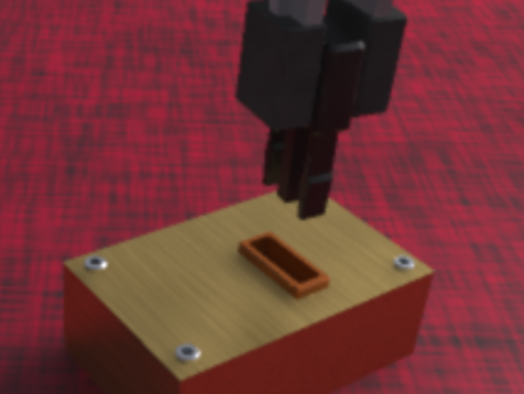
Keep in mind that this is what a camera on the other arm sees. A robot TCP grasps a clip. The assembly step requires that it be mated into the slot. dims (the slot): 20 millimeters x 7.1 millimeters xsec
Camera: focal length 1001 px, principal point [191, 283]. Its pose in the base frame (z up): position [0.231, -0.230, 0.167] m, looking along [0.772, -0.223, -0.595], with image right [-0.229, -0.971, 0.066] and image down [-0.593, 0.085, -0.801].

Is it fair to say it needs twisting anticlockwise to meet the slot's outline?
Yes
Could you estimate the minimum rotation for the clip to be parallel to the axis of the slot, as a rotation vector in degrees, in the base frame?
[0, 0, 0]
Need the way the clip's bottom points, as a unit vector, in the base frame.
[0.00, 0.00, -1.00]
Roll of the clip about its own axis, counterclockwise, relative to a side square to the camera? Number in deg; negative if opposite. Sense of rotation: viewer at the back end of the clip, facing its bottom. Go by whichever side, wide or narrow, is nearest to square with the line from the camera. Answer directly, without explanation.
+36
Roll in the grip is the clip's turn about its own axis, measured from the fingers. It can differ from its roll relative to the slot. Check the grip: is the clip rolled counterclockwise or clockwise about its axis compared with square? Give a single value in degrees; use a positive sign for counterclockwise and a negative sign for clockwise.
0
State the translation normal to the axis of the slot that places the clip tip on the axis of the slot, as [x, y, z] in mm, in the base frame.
[0.1, 0.0, 0.0]
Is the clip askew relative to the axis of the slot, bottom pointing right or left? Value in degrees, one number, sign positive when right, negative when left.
0
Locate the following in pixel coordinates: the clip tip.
[292, 198]
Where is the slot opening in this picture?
[283, 258]
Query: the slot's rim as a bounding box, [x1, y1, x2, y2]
[246, 234, 322, 284]
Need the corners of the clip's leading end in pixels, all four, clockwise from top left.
[261, 182], [285, 177], [325, 215], [300, 220]
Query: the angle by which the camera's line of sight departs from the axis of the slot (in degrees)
55°
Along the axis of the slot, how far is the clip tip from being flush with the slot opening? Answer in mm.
17 mm
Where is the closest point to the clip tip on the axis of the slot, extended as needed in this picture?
[292, 198]
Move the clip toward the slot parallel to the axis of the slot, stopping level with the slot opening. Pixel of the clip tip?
[283, 259]
